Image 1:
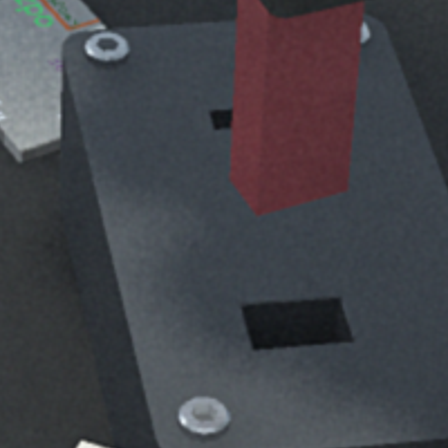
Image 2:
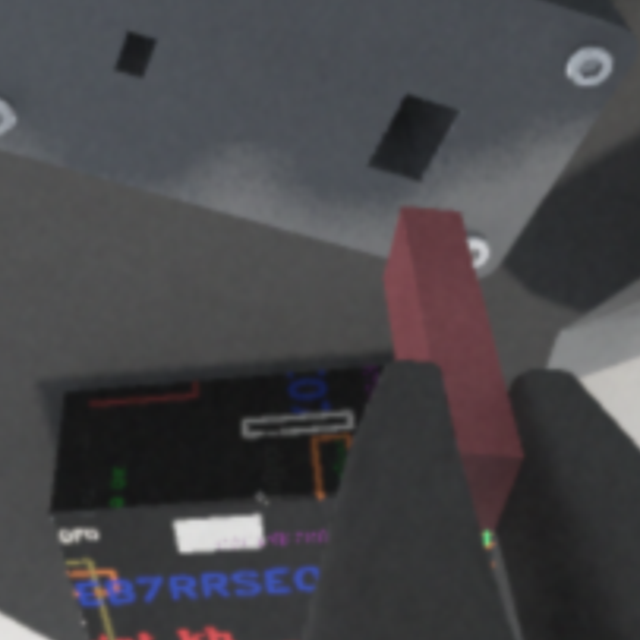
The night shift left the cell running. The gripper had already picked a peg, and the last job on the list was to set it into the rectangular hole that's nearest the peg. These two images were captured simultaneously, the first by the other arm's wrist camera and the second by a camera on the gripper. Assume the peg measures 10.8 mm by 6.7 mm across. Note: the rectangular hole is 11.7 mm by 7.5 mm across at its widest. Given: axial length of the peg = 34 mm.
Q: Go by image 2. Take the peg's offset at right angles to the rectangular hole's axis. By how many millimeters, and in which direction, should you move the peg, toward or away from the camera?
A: 1 mm toward the camera
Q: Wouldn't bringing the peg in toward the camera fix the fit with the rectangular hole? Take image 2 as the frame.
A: Yes
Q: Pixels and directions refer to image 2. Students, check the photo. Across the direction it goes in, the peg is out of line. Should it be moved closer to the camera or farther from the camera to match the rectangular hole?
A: Closer
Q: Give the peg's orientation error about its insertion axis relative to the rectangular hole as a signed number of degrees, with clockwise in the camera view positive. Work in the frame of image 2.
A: -15°
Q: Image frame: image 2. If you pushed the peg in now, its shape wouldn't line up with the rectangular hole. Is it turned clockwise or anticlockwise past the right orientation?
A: It's turned anticlockwise past it.
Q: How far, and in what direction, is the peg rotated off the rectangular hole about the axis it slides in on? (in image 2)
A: 15 degrees counterclockwise
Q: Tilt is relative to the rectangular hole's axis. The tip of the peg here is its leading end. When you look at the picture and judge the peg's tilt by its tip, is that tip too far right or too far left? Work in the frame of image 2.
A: The tip is too far right.
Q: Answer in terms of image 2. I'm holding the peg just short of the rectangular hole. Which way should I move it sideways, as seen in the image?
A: Right.
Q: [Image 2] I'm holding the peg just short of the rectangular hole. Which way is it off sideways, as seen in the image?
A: Left.
